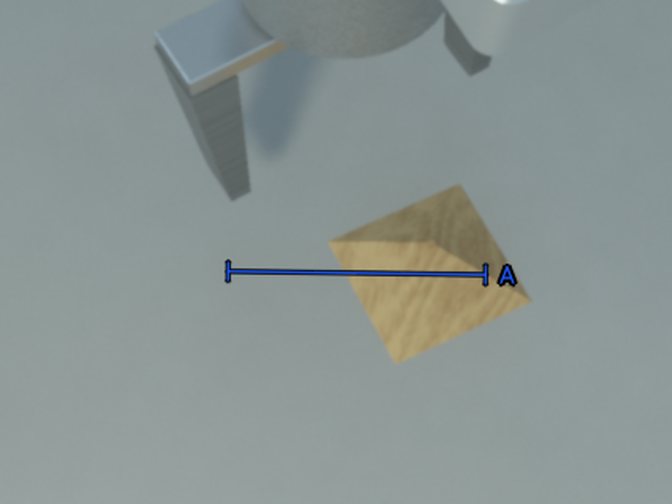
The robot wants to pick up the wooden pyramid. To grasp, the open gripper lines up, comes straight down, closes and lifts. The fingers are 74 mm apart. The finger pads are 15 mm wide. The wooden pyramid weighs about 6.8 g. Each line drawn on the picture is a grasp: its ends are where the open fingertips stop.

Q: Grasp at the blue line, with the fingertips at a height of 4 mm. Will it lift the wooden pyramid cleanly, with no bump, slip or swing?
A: No
